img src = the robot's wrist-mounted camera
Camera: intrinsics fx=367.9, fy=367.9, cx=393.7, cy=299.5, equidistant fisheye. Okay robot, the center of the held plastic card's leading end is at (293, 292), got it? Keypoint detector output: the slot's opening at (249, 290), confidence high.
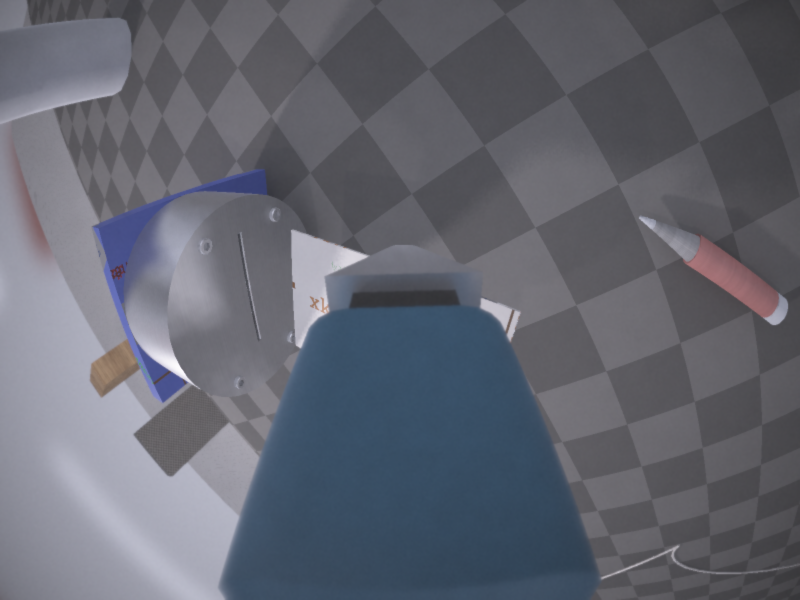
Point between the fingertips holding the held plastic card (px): (405, 337)
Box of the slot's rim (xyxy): [238, 235, 260, 338]
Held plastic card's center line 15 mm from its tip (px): (320, 305)
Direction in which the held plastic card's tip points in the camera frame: [-0.85, -0.34, 0.40]
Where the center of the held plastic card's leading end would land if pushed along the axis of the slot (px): (247, 279)
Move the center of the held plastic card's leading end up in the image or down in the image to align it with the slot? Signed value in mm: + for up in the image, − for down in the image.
-4
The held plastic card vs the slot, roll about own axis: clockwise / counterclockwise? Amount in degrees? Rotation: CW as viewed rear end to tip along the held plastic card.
Clockwise, 1 degree
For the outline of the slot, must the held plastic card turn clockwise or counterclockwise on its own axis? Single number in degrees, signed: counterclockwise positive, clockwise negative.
+1
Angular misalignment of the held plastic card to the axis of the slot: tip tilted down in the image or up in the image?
Up
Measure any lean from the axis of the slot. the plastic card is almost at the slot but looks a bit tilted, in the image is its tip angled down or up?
its tip is angled up.
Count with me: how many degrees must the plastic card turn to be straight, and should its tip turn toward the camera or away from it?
3 degrees, toward the camera.
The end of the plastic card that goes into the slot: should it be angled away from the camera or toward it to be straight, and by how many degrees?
Toward the camera, 3°
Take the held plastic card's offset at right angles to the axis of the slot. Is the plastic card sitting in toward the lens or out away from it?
in
